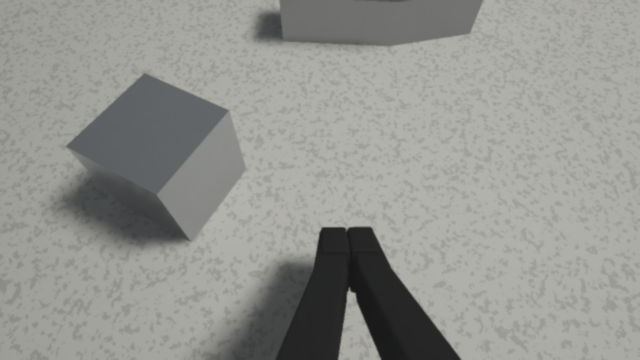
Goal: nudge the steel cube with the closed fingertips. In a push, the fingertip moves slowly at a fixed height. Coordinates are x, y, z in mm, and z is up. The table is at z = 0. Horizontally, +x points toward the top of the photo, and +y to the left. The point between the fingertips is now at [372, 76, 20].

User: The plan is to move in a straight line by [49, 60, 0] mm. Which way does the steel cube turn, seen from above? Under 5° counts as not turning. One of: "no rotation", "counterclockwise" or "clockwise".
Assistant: counterclockwise
